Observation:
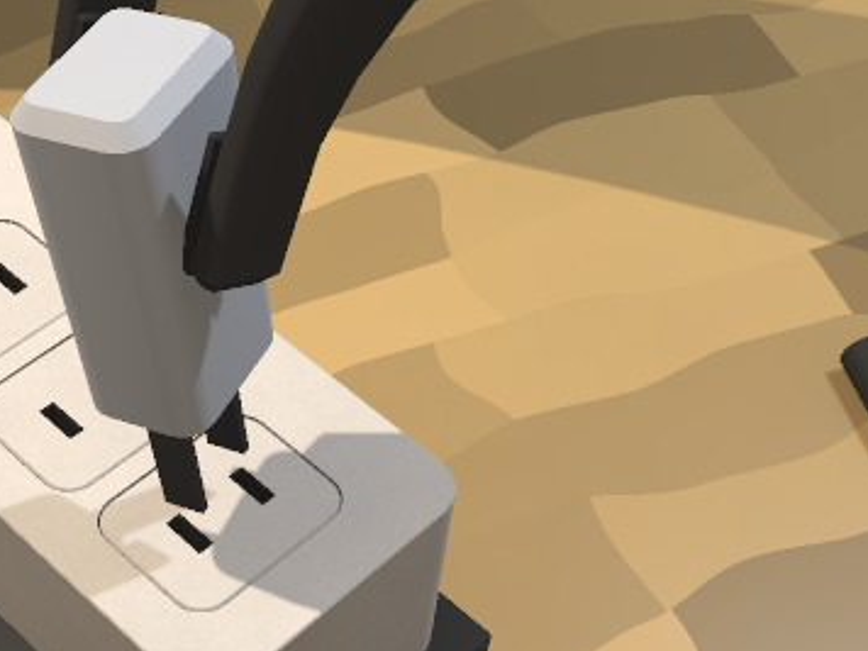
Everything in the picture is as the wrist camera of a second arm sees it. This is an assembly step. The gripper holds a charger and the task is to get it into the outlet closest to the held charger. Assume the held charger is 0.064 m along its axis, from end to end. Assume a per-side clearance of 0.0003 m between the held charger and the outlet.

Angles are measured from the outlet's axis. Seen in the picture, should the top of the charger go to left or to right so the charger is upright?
right
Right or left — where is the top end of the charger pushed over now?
It is pushed over to the left.
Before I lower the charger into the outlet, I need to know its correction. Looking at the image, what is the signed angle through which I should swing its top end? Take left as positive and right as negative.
-5°
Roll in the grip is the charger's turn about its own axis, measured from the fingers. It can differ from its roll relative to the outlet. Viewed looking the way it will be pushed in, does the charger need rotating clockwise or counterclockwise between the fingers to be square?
clockwise
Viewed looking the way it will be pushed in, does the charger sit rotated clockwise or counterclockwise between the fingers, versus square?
counterclockwise
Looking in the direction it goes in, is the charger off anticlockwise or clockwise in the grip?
anticlockwise
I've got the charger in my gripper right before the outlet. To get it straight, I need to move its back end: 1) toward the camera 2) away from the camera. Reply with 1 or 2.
1
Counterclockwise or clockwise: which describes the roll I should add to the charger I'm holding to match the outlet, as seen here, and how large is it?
Clockwise, 19°.
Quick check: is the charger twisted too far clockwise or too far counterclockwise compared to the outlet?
counterclockwise
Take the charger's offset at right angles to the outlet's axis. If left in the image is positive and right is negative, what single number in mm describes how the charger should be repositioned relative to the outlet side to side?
-1.5 mm
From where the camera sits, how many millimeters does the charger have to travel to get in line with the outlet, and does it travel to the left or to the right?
1.5 mm, to the right
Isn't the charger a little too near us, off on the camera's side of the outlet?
No
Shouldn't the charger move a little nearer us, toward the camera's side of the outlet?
Yes
